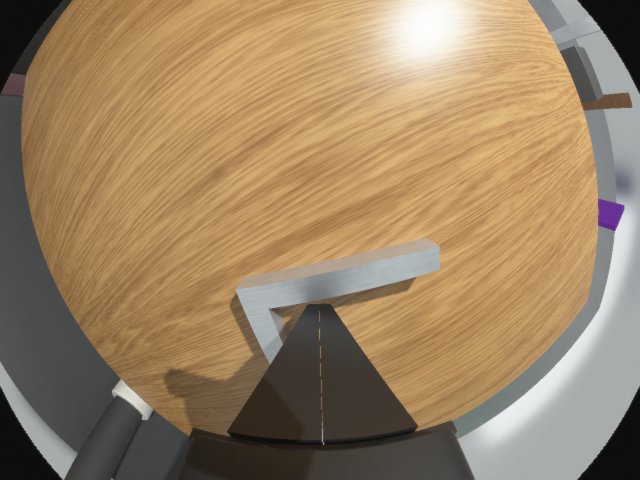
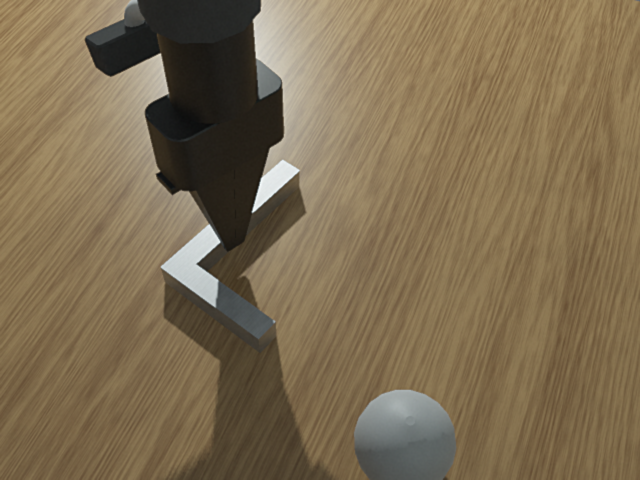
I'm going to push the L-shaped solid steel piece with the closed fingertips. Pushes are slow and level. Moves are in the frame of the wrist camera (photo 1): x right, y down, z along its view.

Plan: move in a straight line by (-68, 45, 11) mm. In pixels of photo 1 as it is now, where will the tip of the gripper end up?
(237, 348)

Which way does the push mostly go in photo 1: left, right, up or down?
left

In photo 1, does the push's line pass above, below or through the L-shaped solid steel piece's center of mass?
Through it

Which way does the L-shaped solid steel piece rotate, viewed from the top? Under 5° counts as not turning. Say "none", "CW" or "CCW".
none
